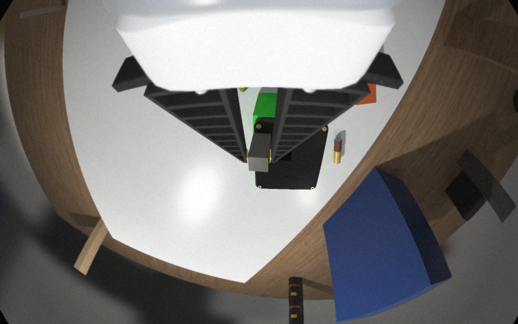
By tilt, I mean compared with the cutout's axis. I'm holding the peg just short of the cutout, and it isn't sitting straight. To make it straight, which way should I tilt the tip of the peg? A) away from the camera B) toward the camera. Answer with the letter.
A

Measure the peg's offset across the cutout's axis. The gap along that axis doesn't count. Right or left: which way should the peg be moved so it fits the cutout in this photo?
right

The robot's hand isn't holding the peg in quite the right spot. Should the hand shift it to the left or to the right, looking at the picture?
It should shift it to the right.

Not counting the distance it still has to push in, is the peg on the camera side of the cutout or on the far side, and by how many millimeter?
On the camera side, 20 mm.

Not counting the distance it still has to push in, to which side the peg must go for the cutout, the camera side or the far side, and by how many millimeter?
To the far side, 20 mm.

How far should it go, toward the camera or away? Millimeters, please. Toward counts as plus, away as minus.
-20 mm

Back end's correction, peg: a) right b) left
a
